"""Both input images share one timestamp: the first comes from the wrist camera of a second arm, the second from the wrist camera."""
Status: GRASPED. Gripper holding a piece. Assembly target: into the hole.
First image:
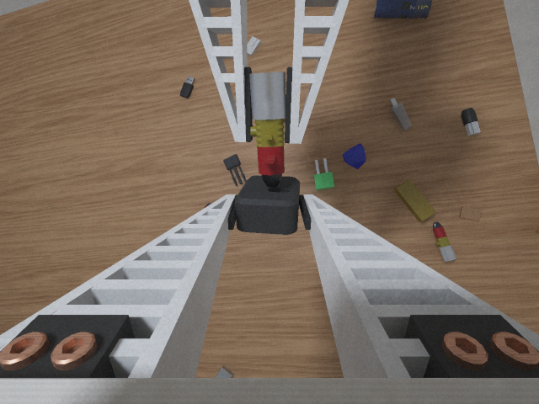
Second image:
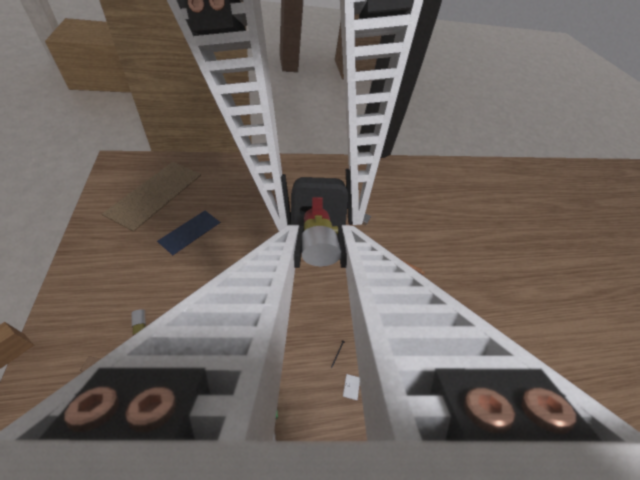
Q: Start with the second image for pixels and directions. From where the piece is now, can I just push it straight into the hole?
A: Not yet. Tilt the piece's rear end 2° left, pivoting on its tip. Turn it 2° clockwise, as seen from its rear end. Shift the piece 3 mm left. Then push it straight in.
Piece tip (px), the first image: [272, 186]
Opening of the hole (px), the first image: [279, 189]
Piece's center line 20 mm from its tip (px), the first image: [270, 144]
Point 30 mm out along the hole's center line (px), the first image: [279, 125]
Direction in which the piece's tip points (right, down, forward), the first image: [0.05, 0.92, 0.40]
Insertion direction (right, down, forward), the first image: [0.00, 0.91, 0.41]
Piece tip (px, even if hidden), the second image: [315, 212]
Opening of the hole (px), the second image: [309, 211]
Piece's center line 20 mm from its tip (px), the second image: [317, 226]
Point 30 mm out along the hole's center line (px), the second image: [308, 233]
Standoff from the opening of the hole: 2 mm
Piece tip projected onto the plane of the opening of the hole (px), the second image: [315, 211]
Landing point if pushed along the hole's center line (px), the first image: [272, 189]
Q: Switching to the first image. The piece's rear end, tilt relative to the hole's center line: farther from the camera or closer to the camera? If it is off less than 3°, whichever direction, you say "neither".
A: neither
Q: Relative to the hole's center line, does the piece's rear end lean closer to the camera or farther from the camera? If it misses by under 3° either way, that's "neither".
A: neither
